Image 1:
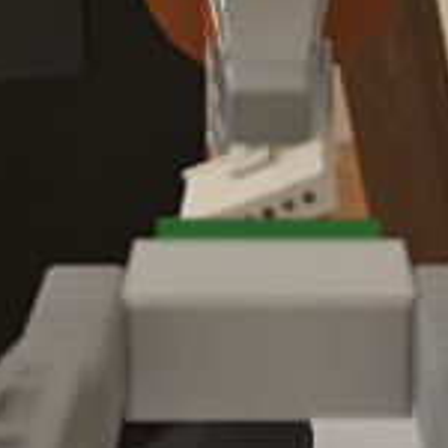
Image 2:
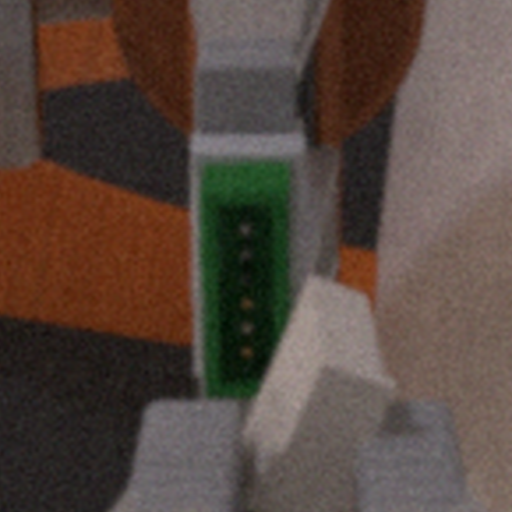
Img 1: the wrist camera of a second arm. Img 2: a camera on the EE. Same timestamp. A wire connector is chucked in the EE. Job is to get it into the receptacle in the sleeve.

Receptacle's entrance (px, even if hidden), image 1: (268, 257)
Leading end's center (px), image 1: (258, 217)
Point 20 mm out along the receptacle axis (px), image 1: (268, 191)
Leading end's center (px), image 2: (297, 379)
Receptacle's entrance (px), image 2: (246, 296)
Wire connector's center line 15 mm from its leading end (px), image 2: (303, 452)
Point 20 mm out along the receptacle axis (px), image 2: (240, 370)
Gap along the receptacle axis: 25.2 mm
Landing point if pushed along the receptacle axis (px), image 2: (297, 285)
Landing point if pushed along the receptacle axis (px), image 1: (257, 303)

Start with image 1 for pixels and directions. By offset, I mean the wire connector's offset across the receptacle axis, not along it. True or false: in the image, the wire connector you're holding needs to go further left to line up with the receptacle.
False

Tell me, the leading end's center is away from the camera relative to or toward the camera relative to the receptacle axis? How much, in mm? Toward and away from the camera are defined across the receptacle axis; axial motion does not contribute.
Away, 4.9 mm

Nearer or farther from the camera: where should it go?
nearer

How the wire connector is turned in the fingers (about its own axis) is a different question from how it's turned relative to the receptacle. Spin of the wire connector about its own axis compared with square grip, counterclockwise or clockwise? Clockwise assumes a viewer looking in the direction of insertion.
Clockwise

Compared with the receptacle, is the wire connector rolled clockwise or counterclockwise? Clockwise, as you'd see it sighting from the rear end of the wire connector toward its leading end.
Clockwise
